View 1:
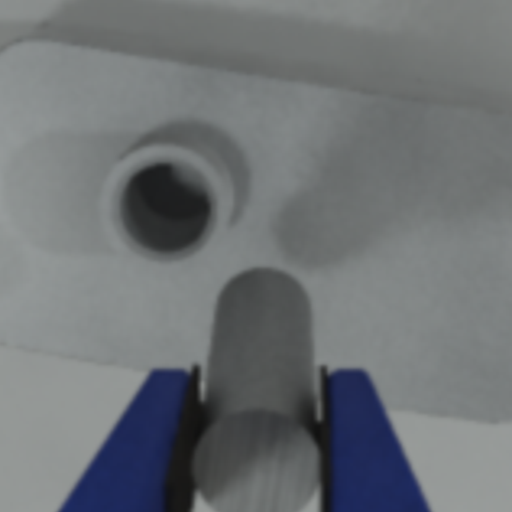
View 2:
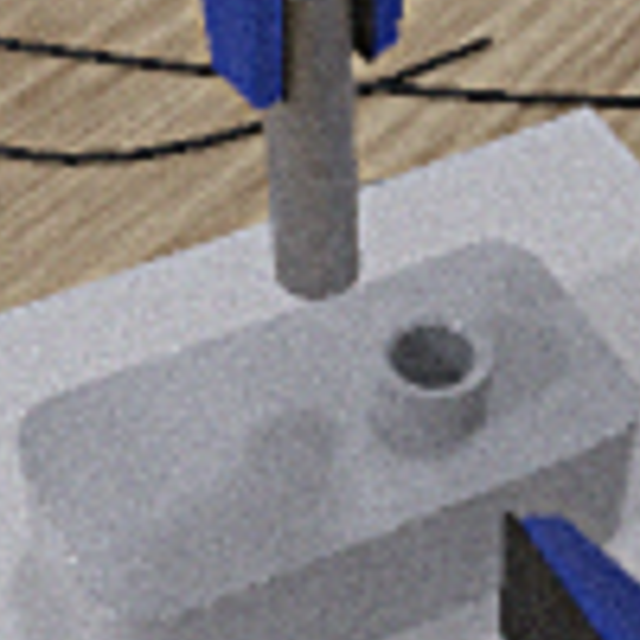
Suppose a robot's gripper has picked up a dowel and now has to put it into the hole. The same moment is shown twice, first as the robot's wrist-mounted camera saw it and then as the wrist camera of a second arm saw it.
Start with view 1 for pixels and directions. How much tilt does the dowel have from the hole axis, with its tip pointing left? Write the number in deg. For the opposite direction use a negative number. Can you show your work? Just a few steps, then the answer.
Tip at (263,314)
50 mm back along its center line: (257,462)
If it were straight, that would be at (250,443)
The difference has a component of 6.4 px right
At about 10.55 px/mm, that's 6.4 / 10.55 = 0.6 mm
Its back end leans asin(0.6 / 50) = 1° that way, so its tip points left
So: 1
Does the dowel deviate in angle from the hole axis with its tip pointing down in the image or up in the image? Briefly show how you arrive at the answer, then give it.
Tip at (263,314)
50 mm back along its center line: (257,462)
If it were straight, that would be at (250,443)
The difference has a component of 18.8 px down in the image
At about 9.85 px/mm, that's 18.8 / 9.85 = 1.9 mm
Its back end leans asin(1.9 / 50) = 2° that way, so its tip points up in the image
So: up
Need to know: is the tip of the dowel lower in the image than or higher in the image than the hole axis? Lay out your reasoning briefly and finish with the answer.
Tip at (263,314), hole at (164,209)
Gap along the axis ≈ 17.7 mm
Pushed straight in, it lands at (266,281)
Its miss has a component of 71.0 px down in the image
Scale that way ≈ 7.27 px/mm
Offset = 71.0 / 7.27 = 9.8 mm
So: lower
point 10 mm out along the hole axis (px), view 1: (157,224)
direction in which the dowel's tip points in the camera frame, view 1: [-0.01, -0.04, 1.00]
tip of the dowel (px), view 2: (317,269)
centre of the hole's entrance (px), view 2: (433,352)
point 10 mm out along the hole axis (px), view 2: (436,305)
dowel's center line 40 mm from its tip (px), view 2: (304,45)
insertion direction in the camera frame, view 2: [0.07, 0.80, 0.60]
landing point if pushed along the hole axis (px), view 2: (317,352)
